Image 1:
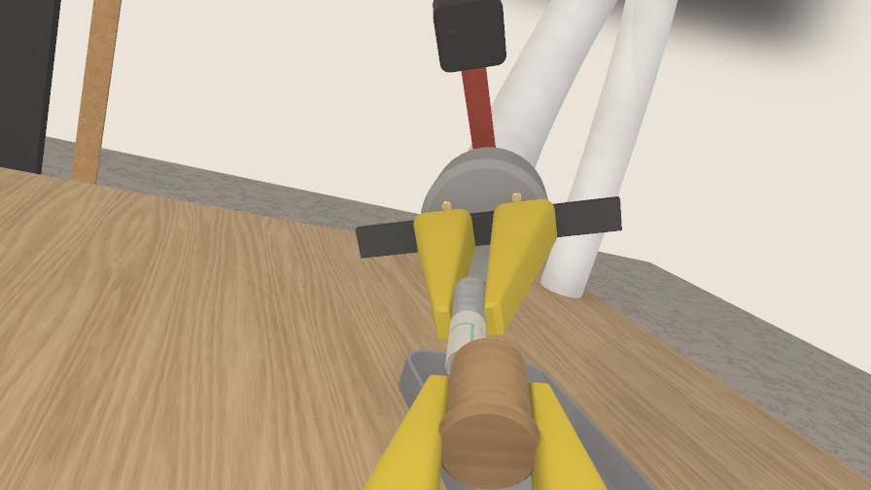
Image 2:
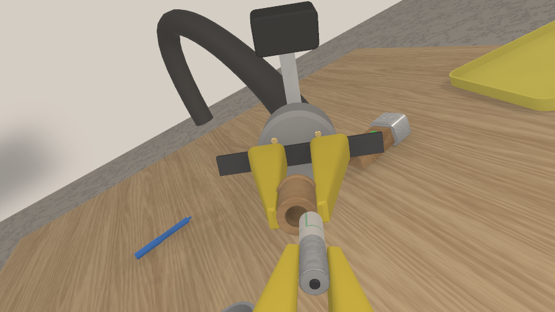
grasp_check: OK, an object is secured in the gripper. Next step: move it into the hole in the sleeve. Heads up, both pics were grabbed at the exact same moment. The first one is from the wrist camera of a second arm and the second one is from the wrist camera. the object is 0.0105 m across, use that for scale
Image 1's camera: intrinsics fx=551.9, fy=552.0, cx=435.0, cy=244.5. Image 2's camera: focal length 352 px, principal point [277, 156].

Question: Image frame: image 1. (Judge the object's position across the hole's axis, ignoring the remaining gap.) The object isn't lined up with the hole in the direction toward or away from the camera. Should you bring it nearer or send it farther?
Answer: Nearer
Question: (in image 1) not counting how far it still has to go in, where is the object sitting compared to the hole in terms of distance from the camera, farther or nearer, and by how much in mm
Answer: farther, 1.4 mm
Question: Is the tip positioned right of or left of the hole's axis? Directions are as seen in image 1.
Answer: left
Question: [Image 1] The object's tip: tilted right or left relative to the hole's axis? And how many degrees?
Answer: 0.0°
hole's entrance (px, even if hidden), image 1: [488, 369]
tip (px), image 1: [464, 366]
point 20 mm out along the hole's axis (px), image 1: [488, 329]
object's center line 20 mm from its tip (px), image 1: [467, 327]
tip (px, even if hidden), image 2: [310, 221]
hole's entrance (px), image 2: [297, 217]
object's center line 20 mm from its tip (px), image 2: [312, 244]
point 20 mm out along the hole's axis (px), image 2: [296, 239]
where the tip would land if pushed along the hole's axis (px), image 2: [310, 218]
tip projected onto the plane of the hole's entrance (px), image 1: [464, 373]
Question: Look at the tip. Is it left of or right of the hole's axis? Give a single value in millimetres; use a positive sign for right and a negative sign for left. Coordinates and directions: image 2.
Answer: 6.2
